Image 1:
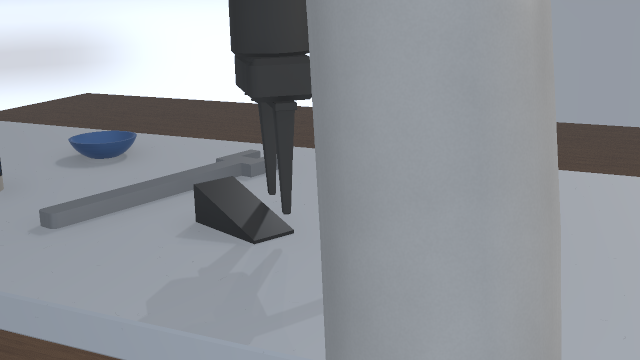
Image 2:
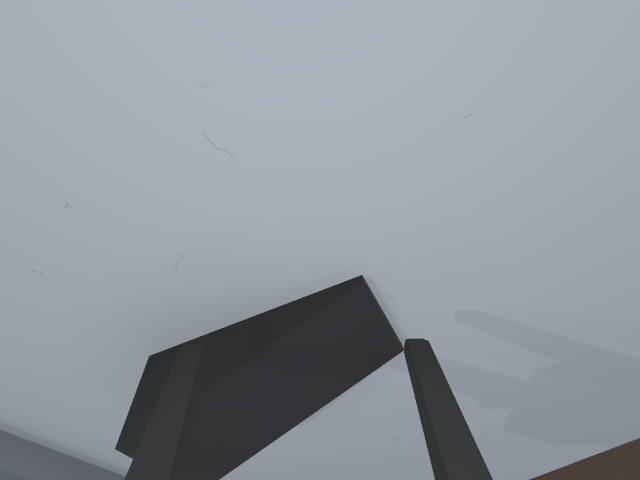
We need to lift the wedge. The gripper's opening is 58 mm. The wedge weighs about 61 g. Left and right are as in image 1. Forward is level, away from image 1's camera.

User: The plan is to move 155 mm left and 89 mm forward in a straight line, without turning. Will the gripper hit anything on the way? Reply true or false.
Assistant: true
